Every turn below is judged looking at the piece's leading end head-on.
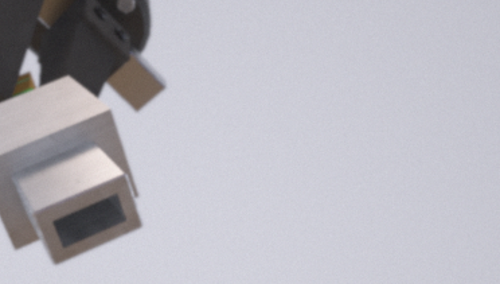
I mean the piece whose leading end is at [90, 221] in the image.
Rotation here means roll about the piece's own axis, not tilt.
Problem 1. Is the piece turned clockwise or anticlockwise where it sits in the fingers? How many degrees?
28 degrees clockwise
